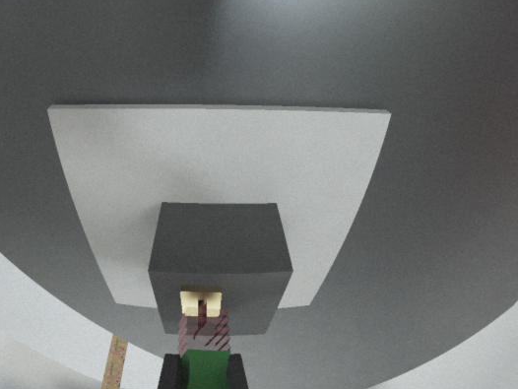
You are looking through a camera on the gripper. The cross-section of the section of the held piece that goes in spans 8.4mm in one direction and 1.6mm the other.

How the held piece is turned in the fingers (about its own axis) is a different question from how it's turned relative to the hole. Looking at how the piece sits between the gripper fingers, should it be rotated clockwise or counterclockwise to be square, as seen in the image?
Counterclockwise
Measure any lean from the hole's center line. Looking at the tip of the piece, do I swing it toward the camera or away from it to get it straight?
Away
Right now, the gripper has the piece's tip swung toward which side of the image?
Left
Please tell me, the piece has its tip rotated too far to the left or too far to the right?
Too far to the left.
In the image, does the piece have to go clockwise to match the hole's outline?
No.
